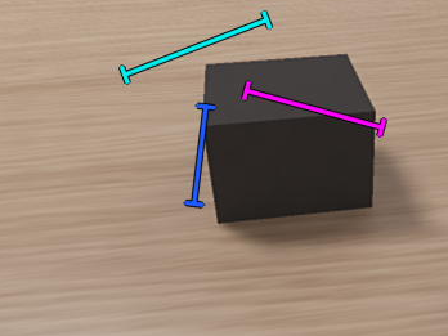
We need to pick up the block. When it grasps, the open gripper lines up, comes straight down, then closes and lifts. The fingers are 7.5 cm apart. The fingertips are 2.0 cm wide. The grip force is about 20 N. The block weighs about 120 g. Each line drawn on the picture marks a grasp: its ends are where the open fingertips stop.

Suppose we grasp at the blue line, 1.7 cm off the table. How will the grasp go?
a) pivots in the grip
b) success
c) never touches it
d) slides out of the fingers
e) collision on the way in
b
